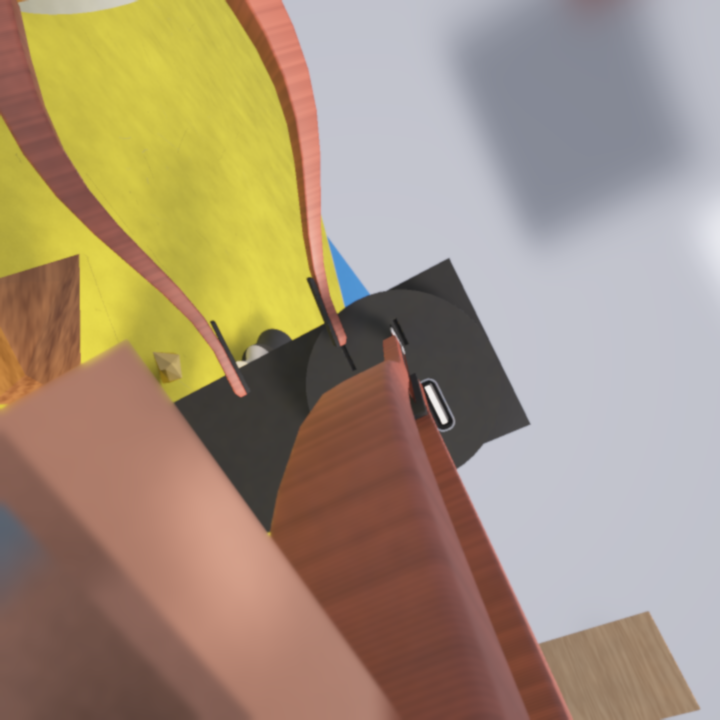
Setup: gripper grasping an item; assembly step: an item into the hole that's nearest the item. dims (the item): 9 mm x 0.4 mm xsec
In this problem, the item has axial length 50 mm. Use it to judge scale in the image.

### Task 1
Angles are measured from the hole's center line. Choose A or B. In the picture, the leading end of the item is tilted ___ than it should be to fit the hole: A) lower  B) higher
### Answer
B
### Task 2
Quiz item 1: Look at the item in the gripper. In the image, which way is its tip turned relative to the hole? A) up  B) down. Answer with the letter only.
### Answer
A
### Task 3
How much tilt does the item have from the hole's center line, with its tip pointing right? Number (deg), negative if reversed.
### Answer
-12
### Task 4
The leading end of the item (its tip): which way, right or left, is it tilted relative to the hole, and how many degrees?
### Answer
Left, 12°
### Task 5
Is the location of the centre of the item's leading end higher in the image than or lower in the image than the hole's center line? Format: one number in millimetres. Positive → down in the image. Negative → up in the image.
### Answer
1.1
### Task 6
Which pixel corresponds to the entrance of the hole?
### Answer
x=400, y=331
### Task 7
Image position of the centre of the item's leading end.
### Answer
x=396, y=335
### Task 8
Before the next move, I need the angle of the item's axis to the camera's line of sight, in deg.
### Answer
16°
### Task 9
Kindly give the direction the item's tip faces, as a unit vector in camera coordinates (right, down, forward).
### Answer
[0.00, -0.33, 0.95]
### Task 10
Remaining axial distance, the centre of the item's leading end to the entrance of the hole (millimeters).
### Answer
Hard to tell when looking along the axis: roughly 0 to 11 mm. A look from the side would settle it.
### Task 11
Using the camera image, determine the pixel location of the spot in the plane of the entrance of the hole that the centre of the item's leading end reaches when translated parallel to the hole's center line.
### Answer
x=396, y=334
